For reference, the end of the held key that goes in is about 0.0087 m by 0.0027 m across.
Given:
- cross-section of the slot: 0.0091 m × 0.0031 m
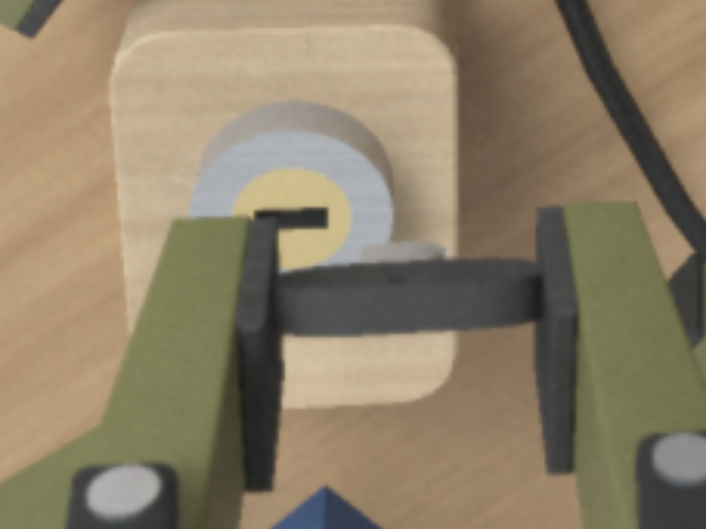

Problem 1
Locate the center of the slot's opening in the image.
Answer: [291, 218]
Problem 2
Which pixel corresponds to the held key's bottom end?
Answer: [402, 254]
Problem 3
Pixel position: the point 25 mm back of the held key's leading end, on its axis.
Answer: [406, 276]
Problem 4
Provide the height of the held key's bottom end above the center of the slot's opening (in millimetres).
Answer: 25.0
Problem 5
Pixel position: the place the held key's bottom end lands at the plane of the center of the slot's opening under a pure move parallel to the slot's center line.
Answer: [402, 137]
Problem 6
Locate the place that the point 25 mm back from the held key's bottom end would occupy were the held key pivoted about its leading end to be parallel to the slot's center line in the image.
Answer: [403, 405]
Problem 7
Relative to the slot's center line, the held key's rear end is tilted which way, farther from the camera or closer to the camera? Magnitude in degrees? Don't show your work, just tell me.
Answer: 30° closer
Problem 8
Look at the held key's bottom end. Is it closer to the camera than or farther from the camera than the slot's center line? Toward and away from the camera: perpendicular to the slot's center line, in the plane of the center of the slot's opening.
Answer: closer
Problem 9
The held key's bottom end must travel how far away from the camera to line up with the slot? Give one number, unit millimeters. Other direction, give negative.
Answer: 12.0
